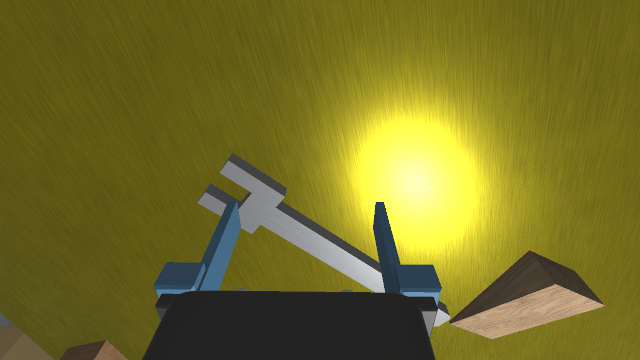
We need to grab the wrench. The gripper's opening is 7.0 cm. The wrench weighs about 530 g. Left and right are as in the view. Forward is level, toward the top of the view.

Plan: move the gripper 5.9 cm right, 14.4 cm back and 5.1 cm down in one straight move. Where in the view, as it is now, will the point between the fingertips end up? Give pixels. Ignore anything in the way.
[380, 311]

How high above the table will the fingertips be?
1.9 cm

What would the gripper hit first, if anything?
Nothing
